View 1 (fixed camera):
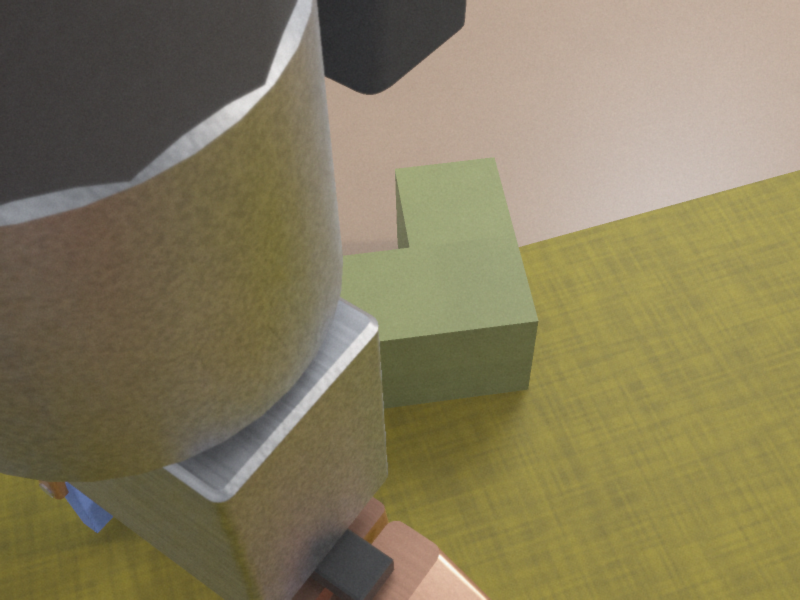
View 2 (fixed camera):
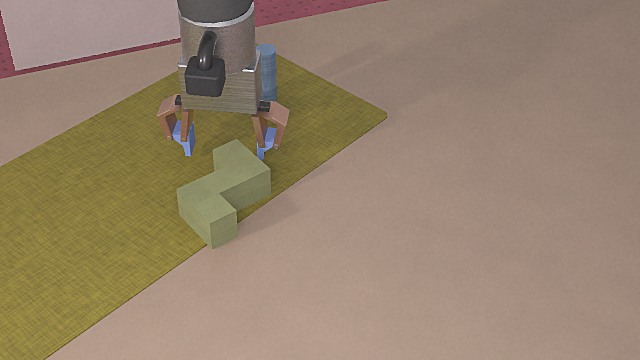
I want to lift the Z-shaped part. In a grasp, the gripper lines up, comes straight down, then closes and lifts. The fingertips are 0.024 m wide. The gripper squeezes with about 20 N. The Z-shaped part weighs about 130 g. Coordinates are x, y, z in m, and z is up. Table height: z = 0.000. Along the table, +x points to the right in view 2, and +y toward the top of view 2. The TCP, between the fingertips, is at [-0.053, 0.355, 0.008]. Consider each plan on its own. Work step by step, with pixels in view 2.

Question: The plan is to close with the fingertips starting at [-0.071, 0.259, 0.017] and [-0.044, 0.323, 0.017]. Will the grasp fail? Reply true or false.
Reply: Open fingertips: [198, 208] and [232, 165]
Their height above the table: 0.017 m
Way in: a finger hits the Z-shaped part at [202, 201].
Answer: true

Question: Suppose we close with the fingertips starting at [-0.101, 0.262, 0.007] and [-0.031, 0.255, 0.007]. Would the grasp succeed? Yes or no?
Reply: Open fingertips: [169, 213] and [240, 218]
Their height above the table: 0.007 m
Way in: clear.
The fingers overlap it by 0.027 m from their tips.
Width at the pads: 0.057 m
Once gripped, the pads press on it about 25° from head-on.
Weight: about 130 g
Center of mass: [224, 191], 0.030 m horizontally from the middle of where it's gripped
The pads can hold that.
Answer: Yes

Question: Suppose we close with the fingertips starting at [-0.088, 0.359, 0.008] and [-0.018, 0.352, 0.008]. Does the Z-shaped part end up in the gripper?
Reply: Open fingertips: [193, 149] and [259, 154]
Their height above the table: 0.008 m
Way in: clear.
The fingers overlap it by 0.026 m from their tips.
They meet a corner or a slope.
That's too steep for friction to hold.
Answer: No.

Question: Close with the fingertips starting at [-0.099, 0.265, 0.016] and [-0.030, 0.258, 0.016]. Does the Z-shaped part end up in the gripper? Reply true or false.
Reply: Open fingertips: [170, 204] and [241, 210]
Their height above the table: 0.016 m
Way in: clear.
The fingers overlap it by 0.018 m from their tips.
Width at the pads: 0.054 m
Once gripped, the pads press on it about 20° from head-on.
Weight: about 130 g
Center of mass: [224, 191], 0.028 m horizontally from the middle of where it's gripped
The pads can hold that.
Answer: true

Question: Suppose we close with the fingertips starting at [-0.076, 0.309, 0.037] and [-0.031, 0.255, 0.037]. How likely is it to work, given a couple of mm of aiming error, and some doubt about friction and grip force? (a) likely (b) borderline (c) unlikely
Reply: Open fingertips: [198, 159] and [239, 196]
Their height above the table: 0.037 m
Way in: clear.
Between the pads: nothing. They close 0.003 m short of it.
Answer: c

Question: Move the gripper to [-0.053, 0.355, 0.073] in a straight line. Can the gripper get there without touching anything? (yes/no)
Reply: Path of the gripper's tip: [226, 151] to [222, 102]
Height above the table: 0.008 m to 0.073 m
Nothing is in the way.
Answer: yes
